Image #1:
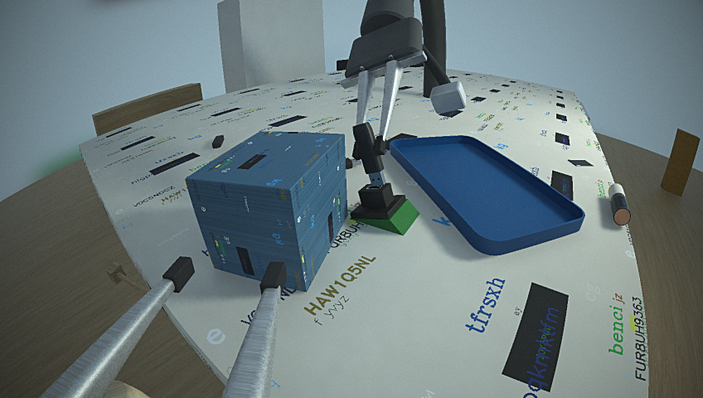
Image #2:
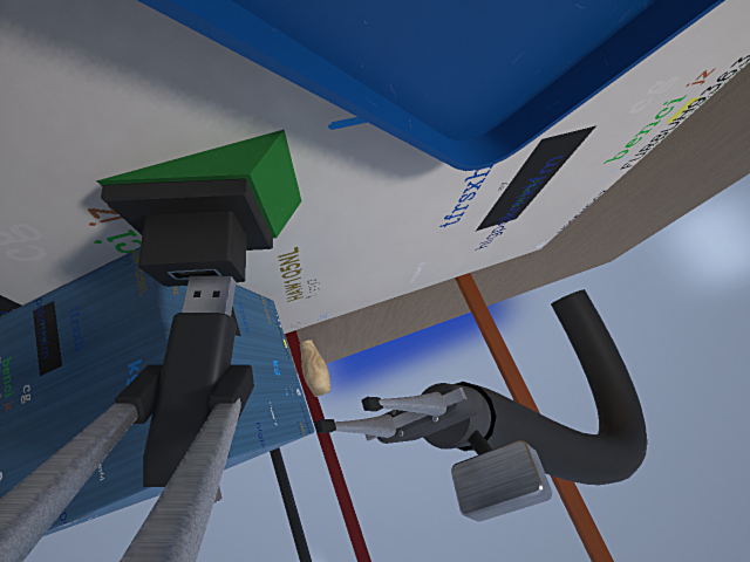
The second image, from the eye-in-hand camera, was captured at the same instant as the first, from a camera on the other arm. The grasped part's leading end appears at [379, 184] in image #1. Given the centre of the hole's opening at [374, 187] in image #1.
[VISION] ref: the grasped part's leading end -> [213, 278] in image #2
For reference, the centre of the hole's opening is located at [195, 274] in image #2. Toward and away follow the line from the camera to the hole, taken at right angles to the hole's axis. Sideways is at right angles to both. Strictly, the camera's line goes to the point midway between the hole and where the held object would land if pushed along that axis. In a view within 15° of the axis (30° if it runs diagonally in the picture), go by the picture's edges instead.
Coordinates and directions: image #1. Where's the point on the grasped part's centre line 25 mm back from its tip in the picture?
[370, 156]
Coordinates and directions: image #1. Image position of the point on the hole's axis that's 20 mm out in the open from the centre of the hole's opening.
[368, 165]
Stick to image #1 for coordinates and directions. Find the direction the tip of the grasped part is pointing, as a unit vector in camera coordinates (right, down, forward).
[0.30, 0.92, 0.25]
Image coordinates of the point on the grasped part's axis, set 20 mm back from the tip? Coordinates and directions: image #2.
[200, 346]
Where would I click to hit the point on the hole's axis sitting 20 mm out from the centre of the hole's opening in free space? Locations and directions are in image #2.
[189, 342]
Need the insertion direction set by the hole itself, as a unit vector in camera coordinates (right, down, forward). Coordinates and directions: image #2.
[-0.08, -0.94, 0.35]
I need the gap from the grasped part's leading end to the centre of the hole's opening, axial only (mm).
1.8
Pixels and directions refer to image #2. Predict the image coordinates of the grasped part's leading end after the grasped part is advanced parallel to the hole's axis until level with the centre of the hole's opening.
[213, 272]
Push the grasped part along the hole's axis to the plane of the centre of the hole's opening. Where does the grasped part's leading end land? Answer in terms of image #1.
[379, 186]
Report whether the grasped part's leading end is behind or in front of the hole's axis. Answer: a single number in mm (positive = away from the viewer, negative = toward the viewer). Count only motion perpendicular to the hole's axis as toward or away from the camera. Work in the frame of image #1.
-2.6
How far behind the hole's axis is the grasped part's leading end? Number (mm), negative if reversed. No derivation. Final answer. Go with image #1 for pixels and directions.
-2.6
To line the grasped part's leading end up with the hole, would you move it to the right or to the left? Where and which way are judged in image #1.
left
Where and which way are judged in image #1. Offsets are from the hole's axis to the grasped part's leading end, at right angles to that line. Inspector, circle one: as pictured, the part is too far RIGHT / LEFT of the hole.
Right
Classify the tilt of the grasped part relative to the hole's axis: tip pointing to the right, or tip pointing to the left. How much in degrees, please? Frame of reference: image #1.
2 degrees right
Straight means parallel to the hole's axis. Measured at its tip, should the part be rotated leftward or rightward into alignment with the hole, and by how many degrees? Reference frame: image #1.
Leftward, 2°
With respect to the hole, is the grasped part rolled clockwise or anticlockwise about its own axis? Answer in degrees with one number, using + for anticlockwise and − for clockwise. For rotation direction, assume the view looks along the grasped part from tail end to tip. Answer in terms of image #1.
2
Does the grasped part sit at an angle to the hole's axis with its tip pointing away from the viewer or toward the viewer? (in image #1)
toward
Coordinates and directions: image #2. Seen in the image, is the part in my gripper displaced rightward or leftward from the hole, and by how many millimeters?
Rightward, 4.8 mm
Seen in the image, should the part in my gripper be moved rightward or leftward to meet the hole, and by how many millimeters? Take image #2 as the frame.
Leftward, 4.8 mm
